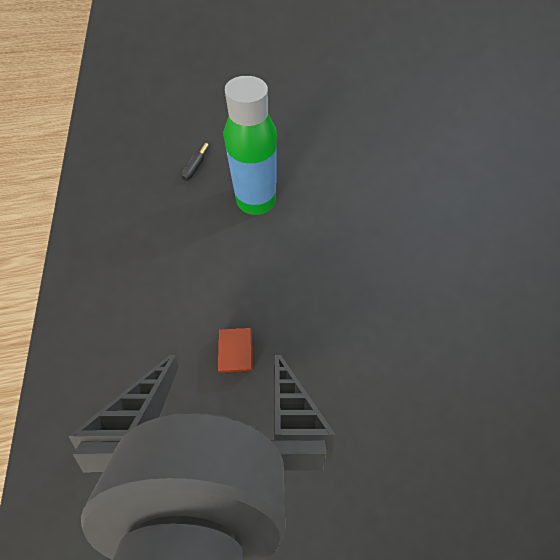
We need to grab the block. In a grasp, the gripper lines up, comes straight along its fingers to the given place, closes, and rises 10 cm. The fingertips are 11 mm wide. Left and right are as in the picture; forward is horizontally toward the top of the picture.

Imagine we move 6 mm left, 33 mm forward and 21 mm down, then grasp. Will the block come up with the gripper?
No.
